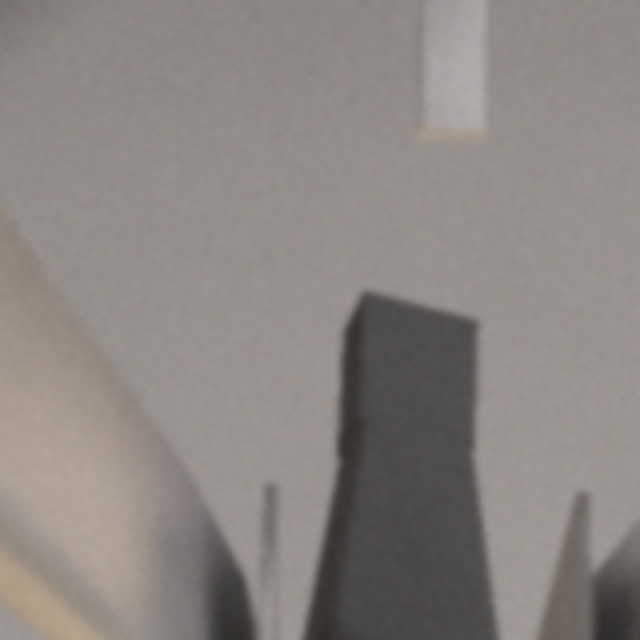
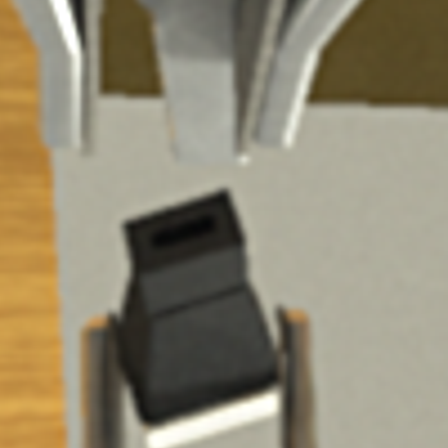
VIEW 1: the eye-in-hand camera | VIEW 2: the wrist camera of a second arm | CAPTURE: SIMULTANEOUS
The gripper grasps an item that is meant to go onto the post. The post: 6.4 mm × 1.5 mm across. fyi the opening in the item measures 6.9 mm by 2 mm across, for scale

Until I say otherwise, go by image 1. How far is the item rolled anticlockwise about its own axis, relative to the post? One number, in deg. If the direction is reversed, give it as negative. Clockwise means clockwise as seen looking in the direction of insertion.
-17

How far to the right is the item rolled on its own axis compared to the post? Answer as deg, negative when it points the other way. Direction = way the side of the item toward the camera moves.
+17

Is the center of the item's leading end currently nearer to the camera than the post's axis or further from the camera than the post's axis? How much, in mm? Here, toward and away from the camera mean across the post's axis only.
0.2 mm further

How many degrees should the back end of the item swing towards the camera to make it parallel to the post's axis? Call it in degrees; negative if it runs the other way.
0

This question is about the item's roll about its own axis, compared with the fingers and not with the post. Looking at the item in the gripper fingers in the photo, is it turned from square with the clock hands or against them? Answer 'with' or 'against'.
with

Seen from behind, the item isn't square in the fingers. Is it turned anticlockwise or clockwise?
clockwise

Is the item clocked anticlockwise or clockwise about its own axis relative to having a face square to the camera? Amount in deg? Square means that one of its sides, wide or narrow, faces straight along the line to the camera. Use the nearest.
19° clockwise
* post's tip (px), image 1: [451, 133]
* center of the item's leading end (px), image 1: [410, 324]
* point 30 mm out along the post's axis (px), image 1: [449, 410]
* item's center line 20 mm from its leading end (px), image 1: [402, 519]
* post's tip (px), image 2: [211, 156]
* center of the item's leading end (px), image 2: [184, 231]
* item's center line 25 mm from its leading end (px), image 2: [192, 306]
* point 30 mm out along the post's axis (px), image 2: [224, 264]
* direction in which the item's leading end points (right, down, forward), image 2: [-0.08, -0.26, -0.96]
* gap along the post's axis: 20.8 mm
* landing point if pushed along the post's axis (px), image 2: [170, 153]
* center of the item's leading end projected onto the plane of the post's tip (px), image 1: [413, 136]
